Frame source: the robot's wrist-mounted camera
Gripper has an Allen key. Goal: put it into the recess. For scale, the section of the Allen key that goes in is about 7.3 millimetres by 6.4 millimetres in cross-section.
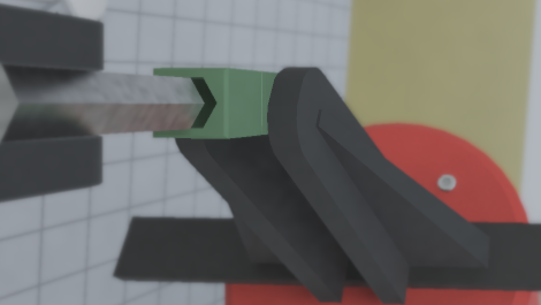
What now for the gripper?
It's lined up and straight, so guide it straight in.
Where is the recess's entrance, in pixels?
(188, 102)
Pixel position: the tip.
(178, 103)
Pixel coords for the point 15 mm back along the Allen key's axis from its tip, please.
(95, 103)
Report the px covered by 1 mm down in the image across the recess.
7.7
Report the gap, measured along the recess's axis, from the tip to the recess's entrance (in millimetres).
2.4
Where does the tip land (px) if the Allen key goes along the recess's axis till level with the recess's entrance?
(188, 103)
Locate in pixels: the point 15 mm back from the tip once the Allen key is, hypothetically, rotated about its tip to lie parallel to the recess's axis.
(94, 103)
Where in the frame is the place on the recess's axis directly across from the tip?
(178, 102)
